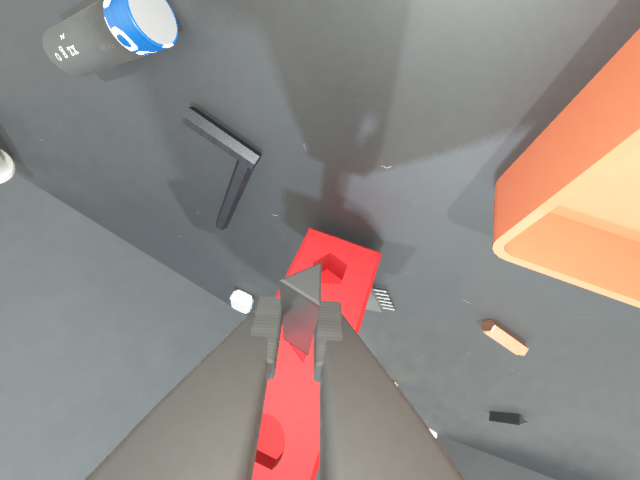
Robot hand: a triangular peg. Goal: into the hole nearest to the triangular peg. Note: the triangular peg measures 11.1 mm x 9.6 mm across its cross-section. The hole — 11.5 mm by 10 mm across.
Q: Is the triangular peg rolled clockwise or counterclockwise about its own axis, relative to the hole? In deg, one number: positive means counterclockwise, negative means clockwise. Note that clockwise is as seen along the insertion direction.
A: +19

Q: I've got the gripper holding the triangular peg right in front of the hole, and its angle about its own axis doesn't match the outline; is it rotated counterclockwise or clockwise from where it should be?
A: It's rotated 19° counterclockwise from where it should be.

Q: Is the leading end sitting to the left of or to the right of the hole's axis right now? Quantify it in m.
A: 0.0000 m

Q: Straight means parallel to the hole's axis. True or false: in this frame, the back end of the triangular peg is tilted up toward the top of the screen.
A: True

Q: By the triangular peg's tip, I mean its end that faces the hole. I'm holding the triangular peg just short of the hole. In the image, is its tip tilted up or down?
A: Down

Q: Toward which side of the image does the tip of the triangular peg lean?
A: Left

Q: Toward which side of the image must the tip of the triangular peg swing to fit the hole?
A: Right

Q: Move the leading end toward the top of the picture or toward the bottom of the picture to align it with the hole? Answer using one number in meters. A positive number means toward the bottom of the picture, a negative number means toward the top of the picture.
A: +0.0001
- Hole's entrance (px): (300, 341)
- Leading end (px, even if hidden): (300, 340)
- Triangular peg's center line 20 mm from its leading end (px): (302, 322)
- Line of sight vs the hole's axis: 10°
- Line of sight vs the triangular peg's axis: 15°
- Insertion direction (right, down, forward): [-0.06, 0.52, 0.85]
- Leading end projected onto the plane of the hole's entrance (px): (300, 341)
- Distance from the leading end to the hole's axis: 0.0001 m
